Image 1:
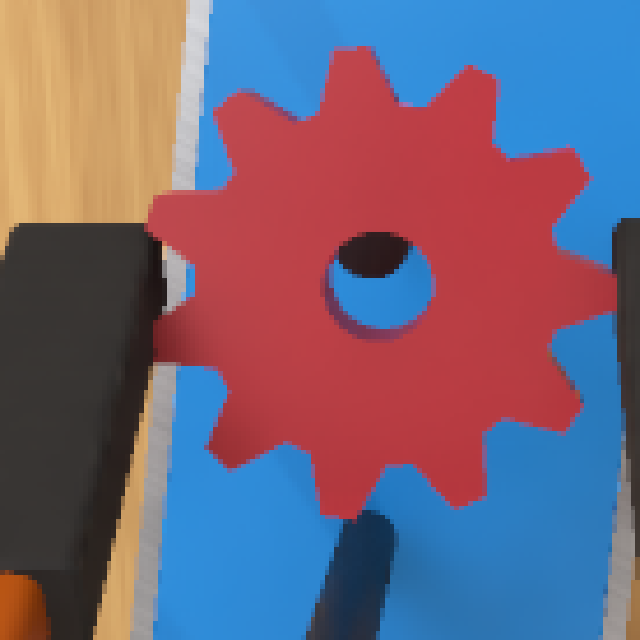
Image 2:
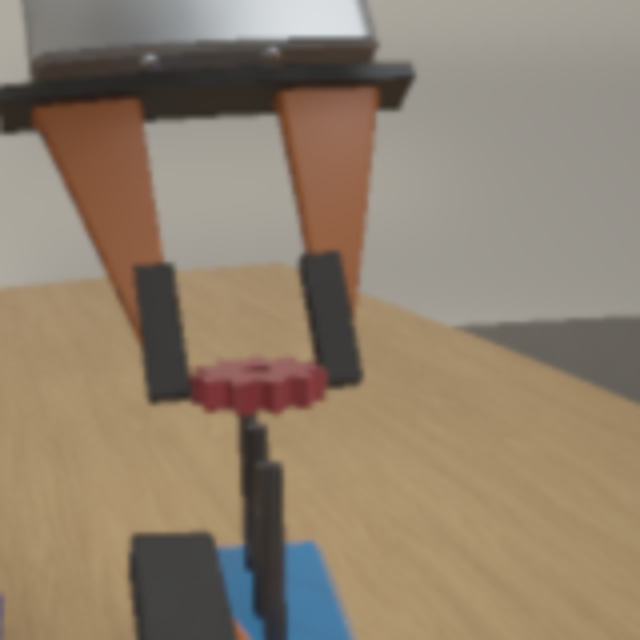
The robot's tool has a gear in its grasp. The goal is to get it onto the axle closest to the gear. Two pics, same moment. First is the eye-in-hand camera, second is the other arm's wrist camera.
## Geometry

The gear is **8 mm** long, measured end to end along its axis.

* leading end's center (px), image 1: [383, 276]
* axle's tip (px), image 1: [371, 239]
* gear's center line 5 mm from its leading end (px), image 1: [380, 282]
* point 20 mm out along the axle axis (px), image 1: [356, 258]
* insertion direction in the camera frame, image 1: [-0.02, -0.09, 1.00]
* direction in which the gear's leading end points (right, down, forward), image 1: [-0.02, -0.09, 1.00]
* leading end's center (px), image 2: [258, 399]
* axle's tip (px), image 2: [269, 464]
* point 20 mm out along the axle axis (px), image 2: [266, 390]
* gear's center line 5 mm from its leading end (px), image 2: [257, 381]
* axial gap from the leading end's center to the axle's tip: 17.3 mm
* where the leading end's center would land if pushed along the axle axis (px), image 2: [261, 463]
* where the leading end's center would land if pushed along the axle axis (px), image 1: [394, 257]

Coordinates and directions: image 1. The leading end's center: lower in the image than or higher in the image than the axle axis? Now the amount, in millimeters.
lower, 1.6 mm

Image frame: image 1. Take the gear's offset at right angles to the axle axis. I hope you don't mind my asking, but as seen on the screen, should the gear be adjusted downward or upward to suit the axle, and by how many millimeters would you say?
Upward, 1.6 mm

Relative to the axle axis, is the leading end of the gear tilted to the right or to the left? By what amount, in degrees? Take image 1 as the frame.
0°

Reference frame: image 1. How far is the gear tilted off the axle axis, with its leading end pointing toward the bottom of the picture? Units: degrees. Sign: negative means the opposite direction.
0

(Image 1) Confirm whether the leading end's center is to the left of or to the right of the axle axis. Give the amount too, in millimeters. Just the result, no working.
right, 2.0 mm
